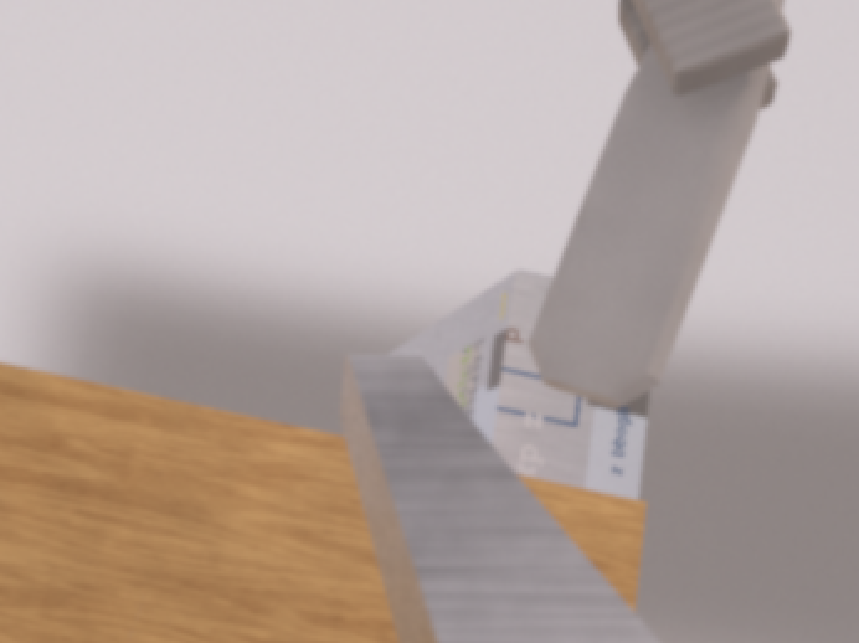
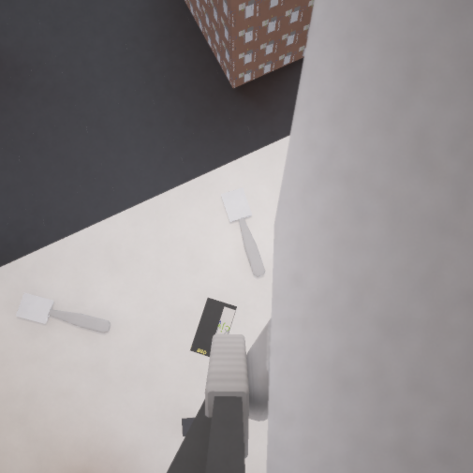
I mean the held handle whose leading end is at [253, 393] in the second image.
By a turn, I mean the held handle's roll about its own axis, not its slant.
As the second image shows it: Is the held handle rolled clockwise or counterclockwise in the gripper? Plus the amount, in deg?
Clockwise, 4°
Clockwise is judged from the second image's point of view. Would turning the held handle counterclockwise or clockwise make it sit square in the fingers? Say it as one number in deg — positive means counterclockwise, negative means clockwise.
4
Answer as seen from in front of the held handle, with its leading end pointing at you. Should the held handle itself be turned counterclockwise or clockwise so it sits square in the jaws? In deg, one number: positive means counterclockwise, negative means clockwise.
-4
